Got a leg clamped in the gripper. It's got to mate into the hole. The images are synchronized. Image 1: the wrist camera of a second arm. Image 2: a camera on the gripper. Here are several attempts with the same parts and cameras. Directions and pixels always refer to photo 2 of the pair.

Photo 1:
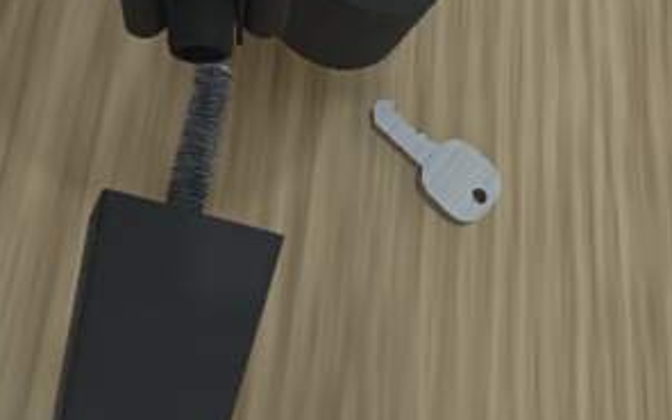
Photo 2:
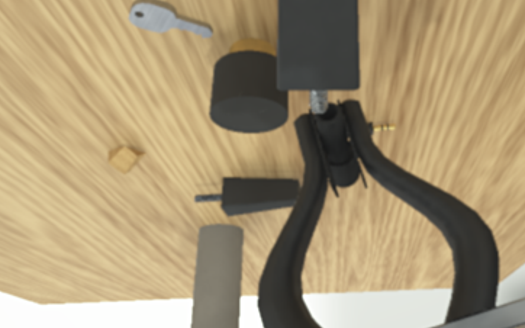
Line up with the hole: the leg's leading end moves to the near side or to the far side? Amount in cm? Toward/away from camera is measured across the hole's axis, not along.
Near side, 0.2 cm

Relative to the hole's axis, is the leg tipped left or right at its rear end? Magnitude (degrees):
Right, 10°

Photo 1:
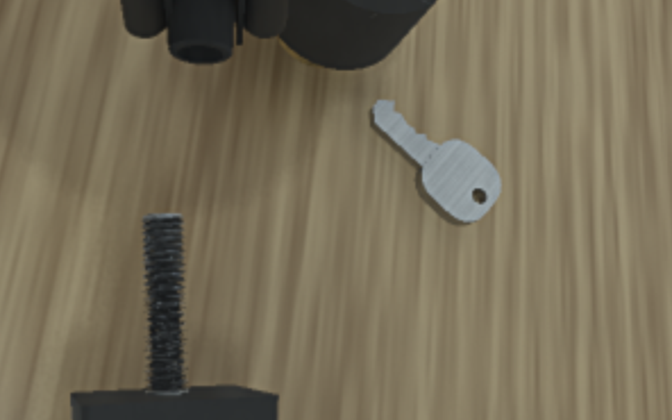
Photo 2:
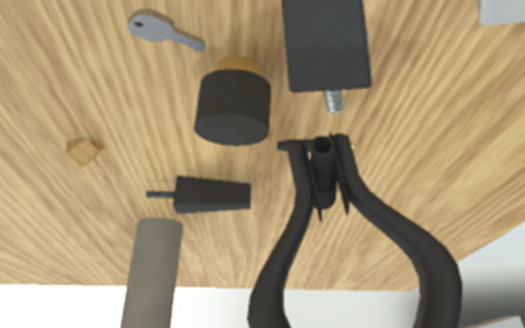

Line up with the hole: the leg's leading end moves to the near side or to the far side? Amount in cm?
0.0 cm

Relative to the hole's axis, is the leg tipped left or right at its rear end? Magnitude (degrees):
Left, 5°

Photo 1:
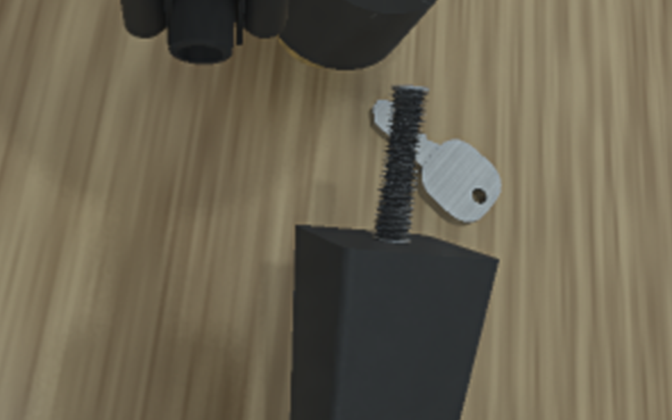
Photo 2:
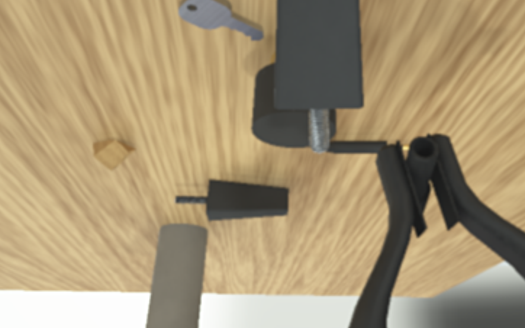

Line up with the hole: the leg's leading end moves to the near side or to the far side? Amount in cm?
Far side, 0.6 cm

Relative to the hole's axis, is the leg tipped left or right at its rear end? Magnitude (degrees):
Left, 3°

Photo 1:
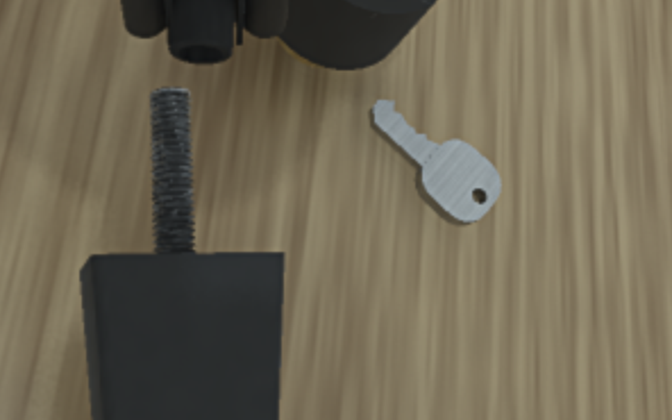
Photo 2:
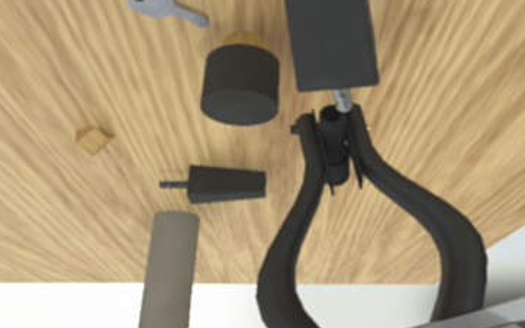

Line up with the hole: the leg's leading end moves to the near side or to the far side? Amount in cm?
Far side, 0.1 cm

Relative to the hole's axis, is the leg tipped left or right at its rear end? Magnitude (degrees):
Left, 5°

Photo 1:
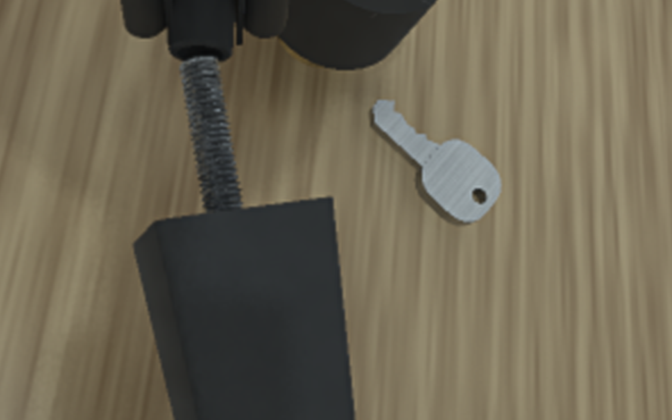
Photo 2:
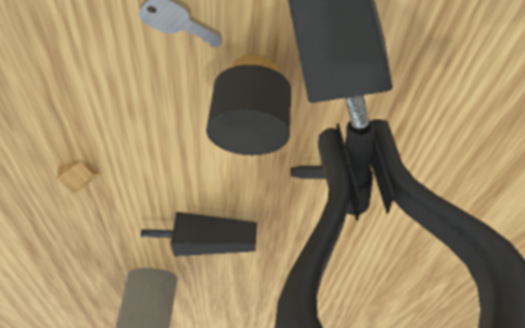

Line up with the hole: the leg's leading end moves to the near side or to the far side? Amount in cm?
Near side, 0.2 cm

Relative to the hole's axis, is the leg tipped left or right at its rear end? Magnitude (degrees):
Left, 12°

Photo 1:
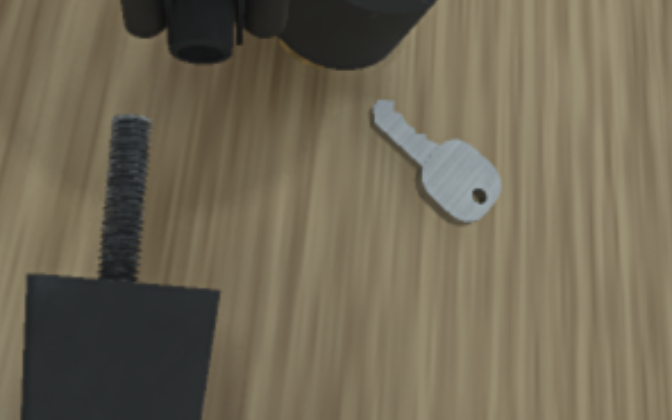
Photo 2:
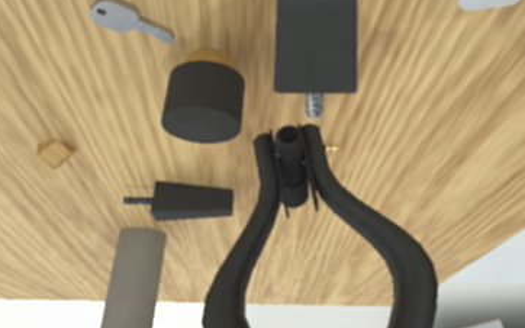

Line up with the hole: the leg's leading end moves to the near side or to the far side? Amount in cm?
Near side, 0.1 cm

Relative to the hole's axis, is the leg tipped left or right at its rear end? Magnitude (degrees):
Right, 1°
